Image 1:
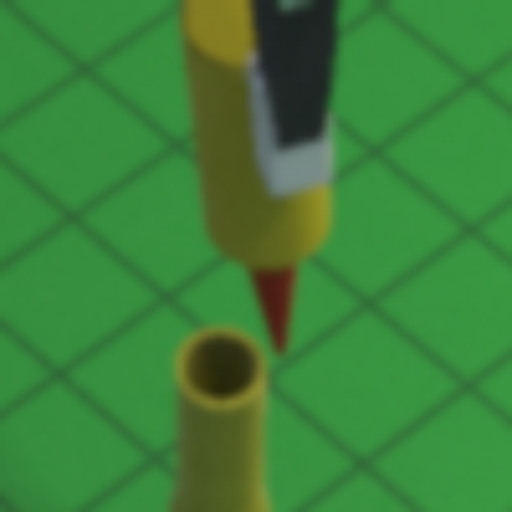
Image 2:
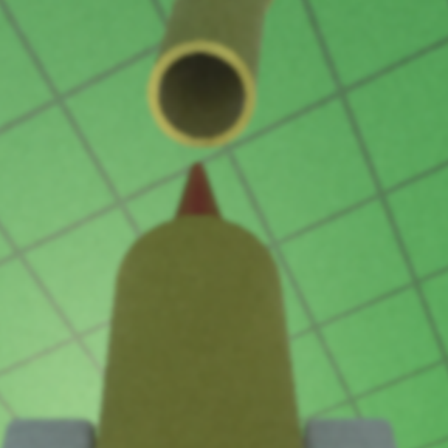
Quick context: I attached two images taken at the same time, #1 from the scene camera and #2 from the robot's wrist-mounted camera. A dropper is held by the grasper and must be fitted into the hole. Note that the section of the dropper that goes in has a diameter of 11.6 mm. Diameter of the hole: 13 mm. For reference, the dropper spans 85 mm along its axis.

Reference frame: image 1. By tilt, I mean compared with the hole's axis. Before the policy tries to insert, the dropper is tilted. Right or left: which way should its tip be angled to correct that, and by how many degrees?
Left, 4.6 degrees

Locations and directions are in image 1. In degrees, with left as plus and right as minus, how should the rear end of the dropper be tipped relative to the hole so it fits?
-4.6°

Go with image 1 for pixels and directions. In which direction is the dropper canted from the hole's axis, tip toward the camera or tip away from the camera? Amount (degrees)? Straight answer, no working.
Toward, 3.9°

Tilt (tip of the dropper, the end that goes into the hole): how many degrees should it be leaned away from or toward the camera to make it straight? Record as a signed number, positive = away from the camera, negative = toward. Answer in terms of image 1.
3.9°

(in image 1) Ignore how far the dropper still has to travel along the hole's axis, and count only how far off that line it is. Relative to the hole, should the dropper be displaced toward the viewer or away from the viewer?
Toward the viewer

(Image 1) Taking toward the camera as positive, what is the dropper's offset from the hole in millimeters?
-3 mm
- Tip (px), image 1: [280, 350]
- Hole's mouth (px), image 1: [221, 367]
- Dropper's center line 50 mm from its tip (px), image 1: [262, 165]
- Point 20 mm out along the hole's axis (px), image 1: [221, 304]
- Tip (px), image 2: [197, 169]
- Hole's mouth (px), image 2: [201, 96]
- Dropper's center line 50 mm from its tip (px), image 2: [198, 351]
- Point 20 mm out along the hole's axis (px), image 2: [188, 159]
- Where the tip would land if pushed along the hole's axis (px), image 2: [198, 164]
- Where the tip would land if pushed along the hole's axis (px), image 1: [280, 355]

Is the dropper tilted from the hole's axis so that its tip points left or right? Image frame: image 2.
Left

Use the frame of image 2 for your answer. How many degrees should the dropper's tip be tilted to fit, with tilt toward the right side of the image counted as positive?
4.5°
